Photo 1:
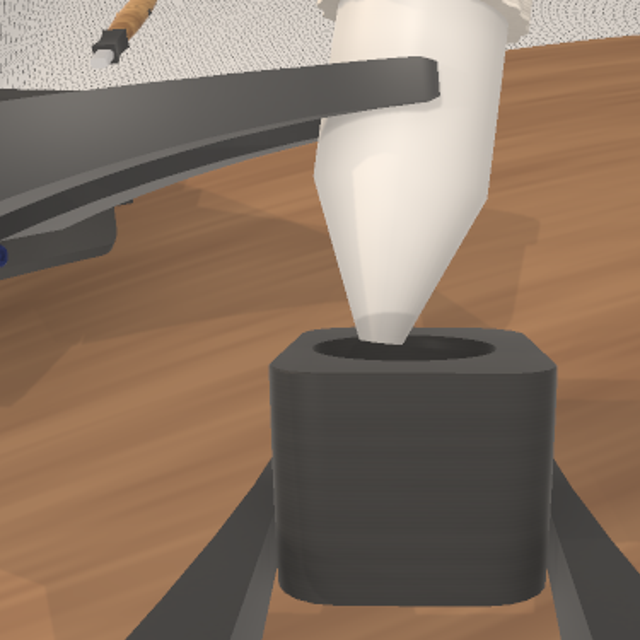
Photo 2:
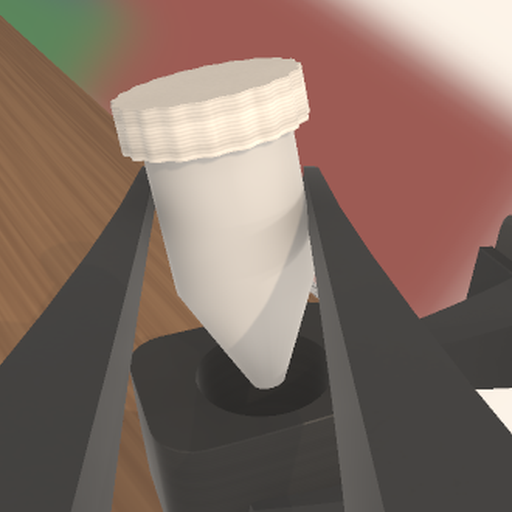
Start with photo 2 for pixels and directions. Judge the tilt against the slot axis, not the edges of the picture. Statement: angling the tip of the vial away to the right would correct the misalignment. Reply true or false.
false
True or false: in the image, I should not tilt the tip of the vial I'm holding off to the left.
False
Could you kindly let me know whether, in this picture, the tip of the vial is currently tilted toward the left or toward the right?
The tip is tilted toward the right.
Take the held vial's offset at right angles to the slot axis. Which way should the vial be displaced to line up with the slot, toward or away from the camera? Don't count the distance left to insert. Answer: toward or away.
away
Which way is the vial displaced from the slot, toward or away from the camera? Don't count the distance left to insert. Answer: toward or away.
toward
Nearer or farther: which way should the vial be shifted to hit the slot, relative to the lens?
Farther
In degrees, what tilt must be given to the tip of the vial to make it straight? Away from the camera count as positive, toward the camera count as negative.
+5°
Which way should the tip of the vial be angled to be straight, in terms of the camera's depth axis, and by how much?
Away from the camera, 5°
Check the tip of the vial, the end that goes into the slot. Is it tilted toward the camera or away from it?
Toward the camera
